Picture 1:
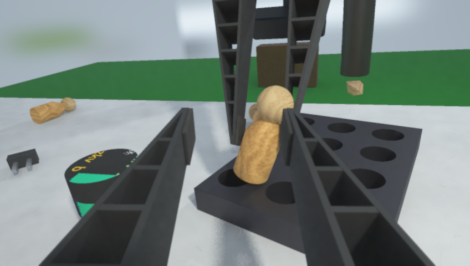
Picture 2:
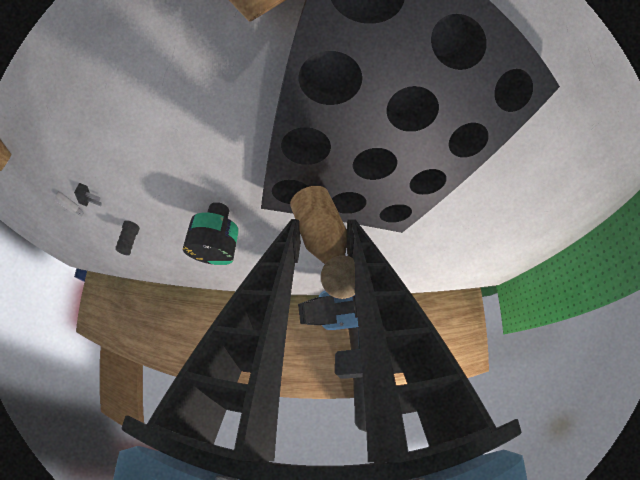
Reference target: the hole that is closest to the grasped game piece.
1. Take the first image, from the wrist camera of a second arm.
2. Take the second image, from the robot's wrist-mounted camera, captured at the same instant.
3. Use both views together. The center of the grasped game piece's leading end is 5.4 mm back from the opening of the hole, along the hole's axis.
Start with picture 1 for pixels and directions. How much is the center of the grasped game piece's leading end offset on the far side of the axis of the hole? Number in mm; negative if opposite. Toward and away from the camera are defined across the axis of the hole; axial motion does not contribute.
-4
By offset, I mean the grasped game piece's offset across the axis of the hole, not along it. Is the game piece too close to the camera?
Yes.
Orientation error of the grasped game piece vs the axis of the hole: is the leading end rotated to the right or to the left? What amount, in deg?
20 deg left
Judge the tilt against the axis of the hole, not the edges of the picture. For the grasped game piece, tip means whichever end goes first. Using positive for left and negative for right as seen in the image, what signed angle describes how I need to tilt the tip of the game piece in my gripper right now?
-20°
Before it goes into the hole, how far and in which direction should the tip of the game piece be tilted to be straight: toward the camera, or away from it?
6° toward the camera
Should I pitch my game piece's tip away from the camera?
No.
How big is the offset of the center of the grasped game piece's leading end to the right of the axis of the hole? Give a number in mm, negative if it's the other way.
11
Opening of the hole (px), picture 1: (235, 177)
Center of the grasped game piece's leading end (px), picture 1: (250, 172)
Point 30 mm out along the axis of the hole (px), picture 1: (231, 140)
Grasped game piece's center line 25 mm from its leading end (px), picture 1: (260, 143)
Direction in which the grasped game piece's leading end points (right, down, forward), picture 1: [-0.25, 0.85, 0.47]
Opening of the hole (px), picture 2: (291, 192)
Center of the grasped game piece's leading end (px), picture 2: (309, 199)
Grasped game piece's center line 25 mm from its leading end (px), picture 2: (322, 231)
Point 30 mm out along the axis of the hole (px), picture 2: (287, 232)
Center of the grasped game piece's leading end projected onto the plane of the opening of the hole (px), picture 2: (309, 192)
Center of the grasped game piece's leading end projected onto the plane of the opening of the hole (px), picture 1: (251, 179)
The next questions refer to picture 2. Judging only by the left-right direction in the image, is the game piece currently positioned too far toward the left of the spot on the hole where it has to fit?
No
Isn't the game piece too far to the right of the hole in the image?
Yes
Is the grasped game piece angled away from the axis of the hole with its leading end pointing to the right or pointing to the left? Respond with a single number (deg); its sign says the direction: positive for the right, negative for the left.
-20
